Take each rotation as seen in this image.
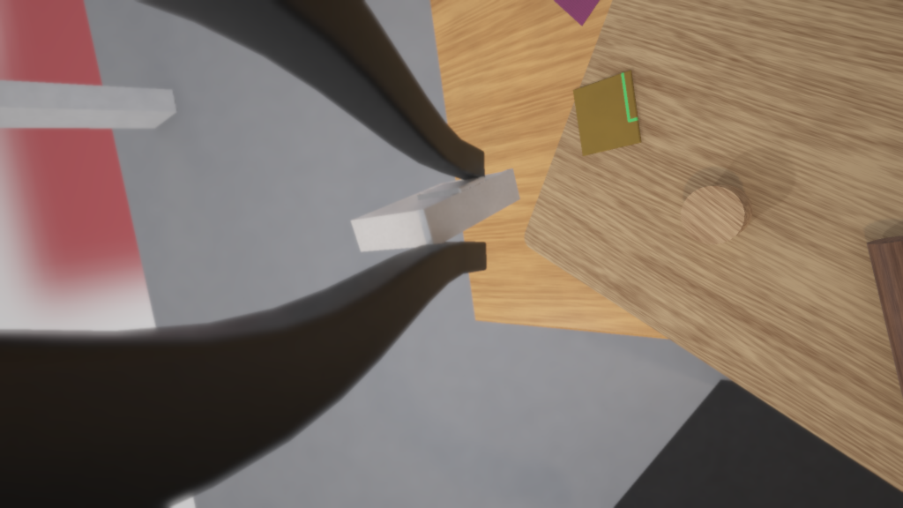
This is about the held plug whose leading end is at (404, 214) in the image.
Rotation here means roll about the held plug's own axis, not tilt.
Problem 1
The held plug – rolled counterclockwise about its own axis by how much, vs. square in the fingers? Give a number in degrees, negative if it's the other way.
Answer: +19

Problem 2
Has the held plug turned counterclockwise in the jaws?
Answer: Yes
